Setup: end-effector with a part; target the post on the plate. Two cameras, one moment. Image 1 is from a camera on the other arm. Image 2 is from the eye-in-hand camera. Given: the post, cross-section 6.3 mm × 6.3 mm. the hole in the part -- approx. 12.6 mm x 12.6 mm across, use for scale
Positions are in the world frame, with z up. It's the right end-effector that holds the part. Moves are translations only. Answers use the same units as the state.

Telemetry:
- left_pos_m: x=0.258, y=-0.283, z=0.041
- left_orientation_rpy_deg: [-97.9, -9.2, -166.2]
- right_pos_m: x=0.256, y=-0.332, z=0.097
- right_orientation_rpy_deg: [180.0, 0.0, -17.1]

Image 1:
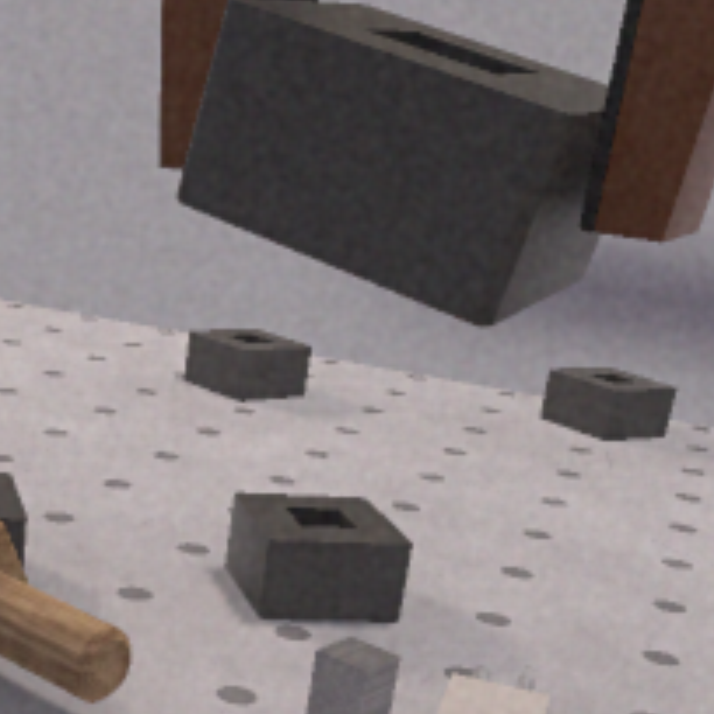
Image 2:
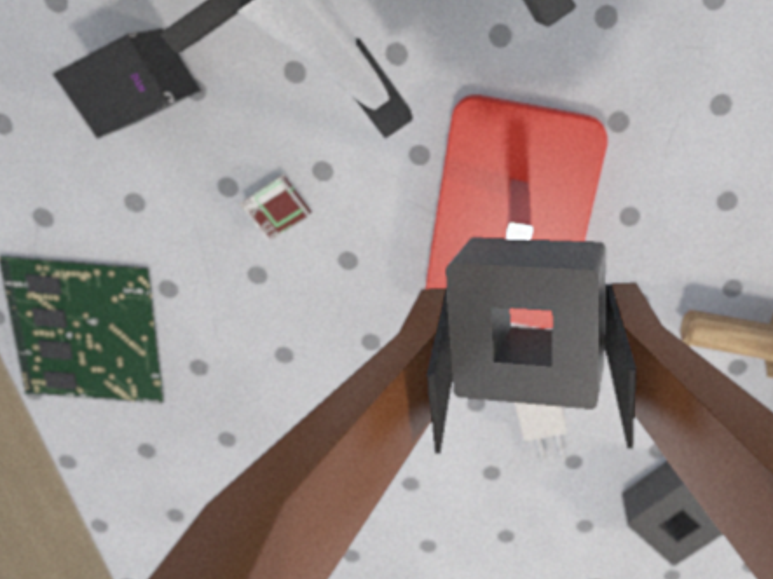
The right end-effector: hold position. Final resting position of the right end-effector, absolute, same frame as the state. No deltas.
x=0.256, y=-0.332, z=0.097
